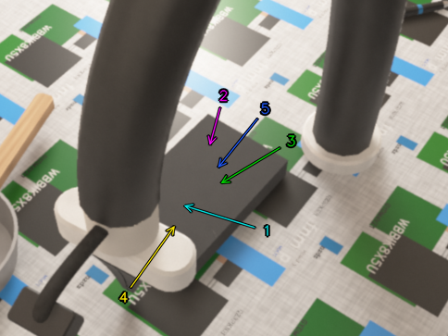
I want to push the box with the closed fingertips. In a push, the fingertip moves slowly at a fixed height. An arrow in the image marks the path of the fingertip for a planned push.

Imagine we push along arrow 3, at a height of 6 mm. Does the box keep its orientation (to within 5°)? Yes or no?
Yes
